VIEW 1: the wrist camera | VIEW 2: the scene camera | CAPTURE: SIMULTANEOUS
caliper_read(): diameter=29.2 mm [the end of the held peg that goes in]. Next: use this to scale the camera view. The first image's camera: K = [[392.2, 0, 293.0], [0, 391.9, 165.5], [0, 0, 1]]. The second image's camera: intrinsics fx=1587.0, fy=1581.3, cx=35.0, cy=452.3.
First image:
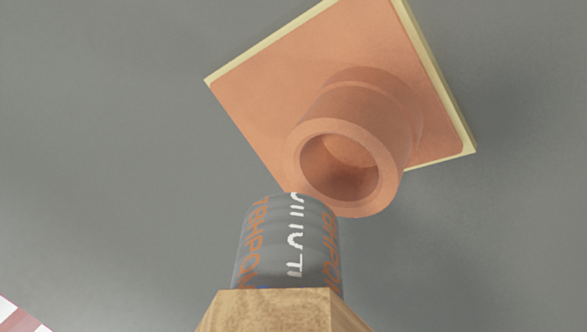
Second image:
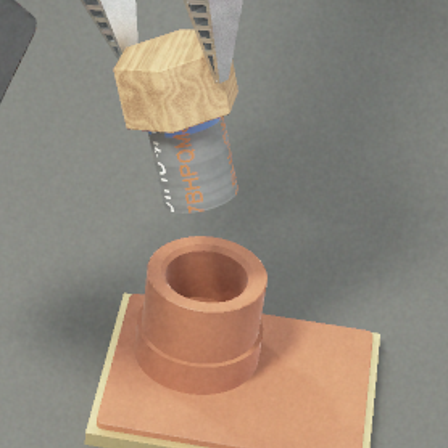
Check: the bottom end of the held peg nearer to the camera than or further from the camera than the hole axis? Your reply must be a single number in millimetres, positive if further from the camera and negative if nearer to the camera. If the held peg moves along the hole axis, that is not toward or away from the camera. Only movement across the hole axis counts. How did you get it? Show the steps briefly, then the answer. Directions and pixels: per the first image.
The first image: leading end at (290, 228), hole at (336, 172)
The second image: leading end at (200, 196), hole at (207, 272)
Let g be the gap along the axis, d the offset away from the first image's camera, and s the offset to the right in the first image
s ≈ -3.9 mm
In the first image it looks 21.7 mm out along the axis: 0.67 g + 0.74 d + 0.01 s = 21.7
In the second image it looks -6.5 mm across the axis (right is positive): 0.85 d - 0.53 s = -6.5
Solving: g = 43.6 mm, d = -10.1 mm
So: -10.1
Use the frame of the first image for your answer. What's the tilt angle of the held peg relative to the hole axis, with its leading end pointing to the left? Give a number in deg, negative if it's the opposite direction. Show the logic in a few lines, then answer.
Leading end at (290, 228)
30 mm back along its center line: (285, 317)
If it were straight, that would be at (241, 310)
The difference has a component of 40.9 px to the right
At about 4.06 px/mm, that's 40.9 / 4.06 = 10.1 mm
Its back end leans asin(10.1 / 30) = 20° that way, so its leading end points to the left
So: 20
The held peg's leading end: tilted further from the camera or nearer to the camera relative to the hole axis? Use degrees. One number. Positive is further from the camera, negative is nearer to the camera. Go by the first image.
9
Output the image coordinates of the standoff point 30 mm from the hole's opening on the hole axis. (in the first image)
(307, 222)
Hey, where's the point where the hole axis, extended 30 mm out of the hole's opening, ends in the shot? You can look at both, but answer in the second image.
(215, 213)
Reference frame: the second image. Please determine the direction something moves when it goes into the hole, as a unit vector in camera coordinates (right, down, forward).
[-0.03, 0.70, 0.71]
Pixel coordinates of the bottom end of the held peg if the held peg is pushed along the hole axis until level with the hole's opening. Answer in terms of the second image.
(189, 283)
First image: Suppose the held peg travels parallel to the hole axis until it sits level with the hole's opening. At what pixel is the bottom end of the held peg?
(337, 150)
